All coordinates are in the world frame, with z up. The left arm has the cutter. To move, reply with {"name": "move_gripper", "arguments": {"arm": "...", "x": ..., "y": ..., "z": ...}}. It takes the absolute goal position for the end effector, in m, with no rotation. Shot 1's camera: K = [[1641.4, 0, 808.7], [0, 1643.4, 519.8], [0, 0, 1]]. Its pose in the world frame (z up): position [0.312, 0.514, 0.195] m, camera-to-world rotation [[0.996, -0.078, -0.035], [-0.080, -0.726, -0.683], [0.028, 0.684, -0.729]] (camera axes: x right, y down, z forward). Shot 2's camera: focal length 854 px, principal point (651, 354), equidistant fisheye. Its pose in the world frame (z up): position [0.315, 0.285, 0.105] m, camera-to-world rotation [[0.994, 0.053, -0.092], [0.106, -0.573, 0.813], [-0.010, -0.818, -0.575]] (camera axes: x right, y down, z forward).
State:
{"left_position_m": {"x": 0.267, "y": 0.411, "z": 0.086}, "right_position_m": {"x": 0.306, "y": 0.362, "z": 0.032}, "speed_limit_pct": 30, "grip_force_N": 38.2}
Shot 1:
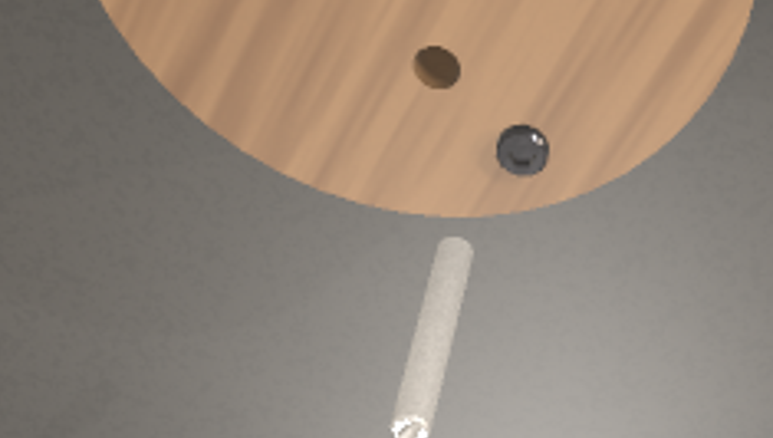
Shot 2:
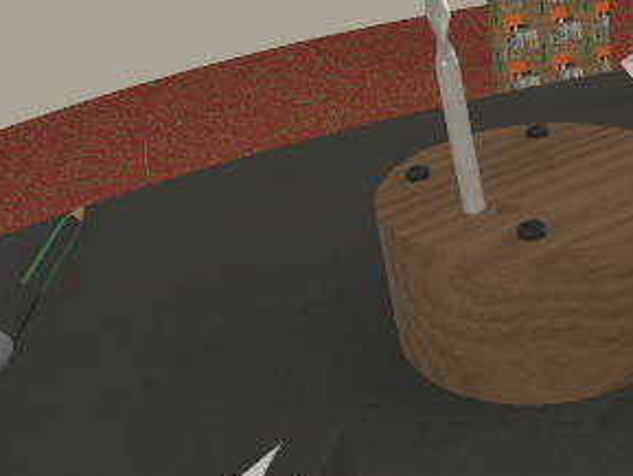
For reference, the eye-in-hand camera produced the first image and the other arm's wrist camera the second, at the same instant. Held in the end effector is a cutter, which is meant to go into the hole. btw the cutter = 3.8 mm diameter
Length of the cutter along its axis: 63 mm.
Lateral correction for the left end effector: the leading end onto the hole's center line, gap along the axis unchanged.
{"name": "move_gripper", "arguments": {"arm": "left", "x": 0.268, "y": 0.428, "z": 0.086}}

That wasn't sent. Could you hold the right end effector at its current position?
{"name": "move_gripper", "arguments": {"arm": "right", "x": 0.306, "y": 0.362, "z": 0.032}}
